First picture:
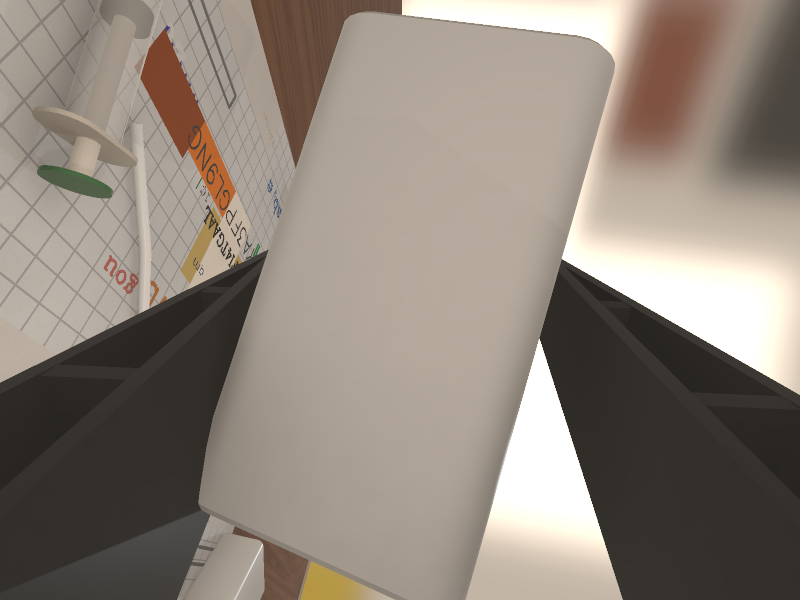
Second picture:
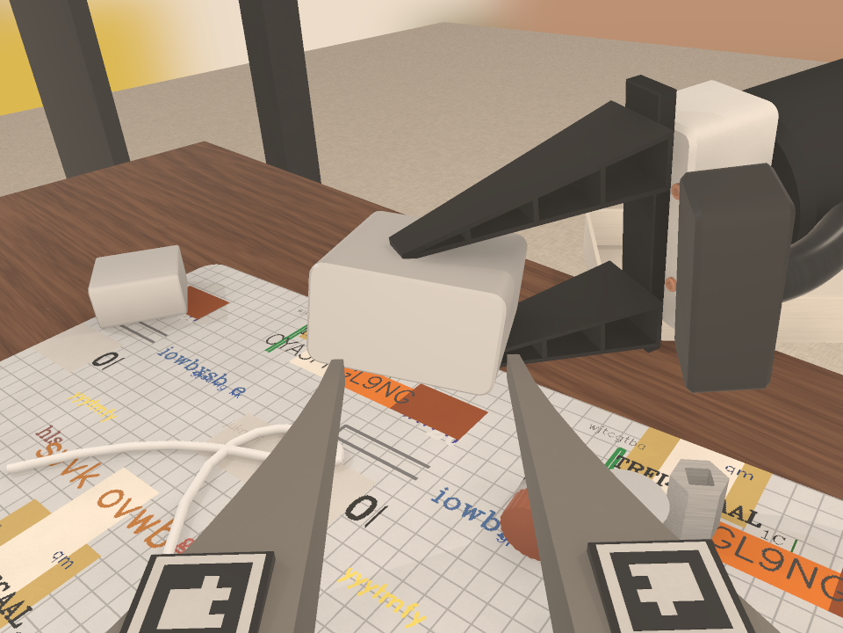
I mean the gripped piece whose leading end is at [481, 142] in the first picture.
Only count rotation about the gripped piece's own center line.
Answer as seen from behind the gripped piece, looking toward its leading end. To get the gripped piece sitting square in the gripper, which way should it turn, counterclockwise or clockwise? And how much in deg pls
clockwise, 11°

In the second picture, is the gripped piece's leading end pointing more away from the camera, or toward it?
toward

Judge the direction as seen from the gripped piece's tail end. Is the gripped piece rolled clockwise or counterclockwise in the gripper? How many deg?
counterclockwise, 11°
